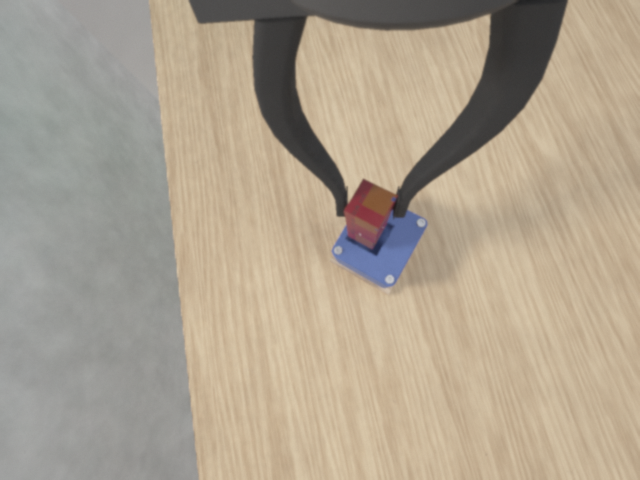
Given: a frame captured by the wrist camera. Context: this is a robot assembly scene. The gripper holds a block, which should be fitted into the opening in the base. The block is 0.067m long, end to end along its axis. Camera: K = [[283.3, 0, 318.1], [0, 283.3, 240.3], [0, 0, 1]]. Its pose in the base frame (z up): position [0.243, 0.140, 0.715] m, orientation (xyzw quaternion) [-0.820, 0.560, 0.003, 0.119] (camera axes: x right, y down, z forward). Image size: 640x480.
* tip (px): [366, 230]
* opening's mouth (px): [369, 232]
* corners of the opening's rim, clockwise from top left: [362, 209], [393, 225], [376, 255], [346, 239]
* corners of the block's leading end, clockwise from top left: [361, 212], [385, 225], [372, 249], [348, 236]
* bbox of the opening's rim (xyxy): [346, 209, 393, 255]
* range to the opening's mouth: 23.5 cm
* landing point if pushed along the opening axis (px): [366, 234]
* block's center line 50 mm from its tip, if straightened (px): [368, 211]

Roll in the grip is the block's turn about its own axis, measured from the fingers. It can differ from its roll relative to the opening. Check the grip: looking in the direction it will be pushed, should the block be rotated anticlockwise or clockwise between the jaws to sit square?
It should be rotated anticlockwise between the jaws.

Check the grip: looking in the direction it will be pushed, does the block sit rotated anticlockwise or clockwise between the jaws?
It sits rotated clockwise between the jaws.

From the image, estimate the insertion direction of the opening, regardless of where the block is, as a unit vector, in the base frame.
[0.00, 0.00, -1.00]

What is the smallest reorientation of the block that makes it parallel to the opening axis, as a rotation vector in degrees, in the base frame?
[0, 0, 0]

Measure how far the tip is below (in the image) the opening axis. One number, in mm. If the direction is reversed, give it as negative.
1.6

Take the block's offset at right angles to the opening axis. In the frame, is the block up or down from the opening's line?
It's down from the line in the frame.

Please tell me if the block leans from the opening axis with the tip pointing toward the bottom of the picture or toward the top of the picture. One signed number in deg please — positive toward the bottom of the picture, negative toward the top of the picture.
-0.2

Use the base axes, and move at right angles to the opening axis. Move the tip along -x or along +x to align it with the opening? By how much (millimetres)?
+x, 2.5 mm

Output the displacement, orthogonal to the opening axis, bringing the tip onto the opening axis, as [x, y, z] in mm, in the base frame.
[2.5, -1.9, 0.0]

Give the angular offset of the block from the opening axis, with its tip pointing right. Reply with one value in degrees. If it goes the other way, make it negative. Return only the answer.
-0.3

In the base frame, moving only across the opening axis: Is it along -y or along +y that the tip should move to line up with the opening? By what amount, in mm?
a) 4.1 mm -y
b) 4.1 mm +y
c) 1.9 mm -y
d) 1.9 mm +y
c
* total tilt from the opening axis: 0.4°
